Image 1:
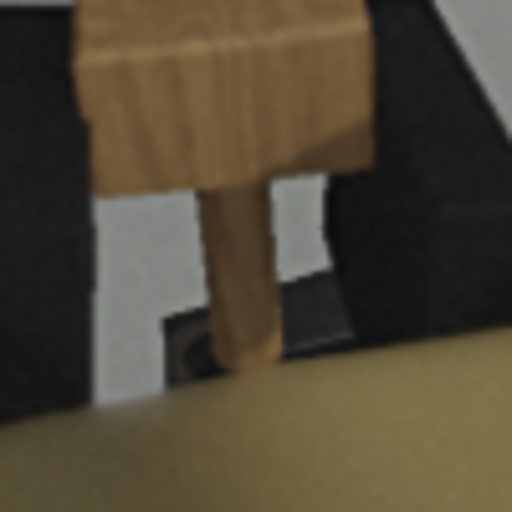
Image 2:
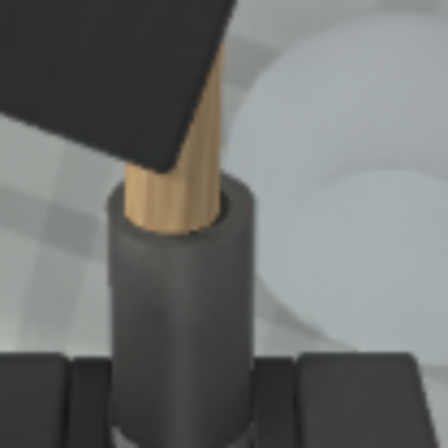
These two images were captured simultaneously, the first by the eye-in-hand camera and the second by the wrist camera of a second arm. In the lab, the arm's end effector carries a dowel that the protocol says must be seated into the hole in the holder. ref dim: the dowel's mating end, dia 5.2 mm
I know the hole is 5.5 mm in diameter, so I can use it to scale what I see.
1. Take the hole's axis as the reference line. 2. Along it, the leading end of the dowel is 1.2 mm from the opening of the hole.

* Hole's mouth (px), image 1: [219, 358]
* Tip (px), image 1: [248, 348]
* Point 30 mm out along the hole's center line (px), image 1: [222, 88]
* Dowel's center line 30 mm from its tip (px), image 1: [222, 76]
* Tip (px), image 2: [171, 209]
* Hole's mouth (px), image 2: [181, 205]
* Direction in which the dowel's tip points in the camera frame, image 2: [-0.02, 0.86, 0.50]
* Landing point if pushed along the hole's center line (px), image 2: [171, 226]
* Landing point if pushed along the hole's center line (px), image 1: [247, 357]
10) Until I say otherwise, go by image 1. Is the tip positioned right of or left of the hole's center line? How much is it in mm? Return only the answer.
Right, 2.2 mm
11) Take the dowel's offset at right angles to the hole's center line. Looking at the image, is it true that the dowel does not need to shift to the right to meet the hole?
Yes
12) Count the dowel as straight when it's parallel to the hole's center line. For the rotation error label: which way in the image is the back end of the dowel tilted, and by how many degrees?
Left, 4°
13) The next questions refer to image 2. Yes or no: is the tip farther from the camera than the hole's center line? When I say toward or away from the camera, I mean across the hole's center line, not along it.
No
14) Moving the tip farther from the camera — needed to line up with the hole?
Yes
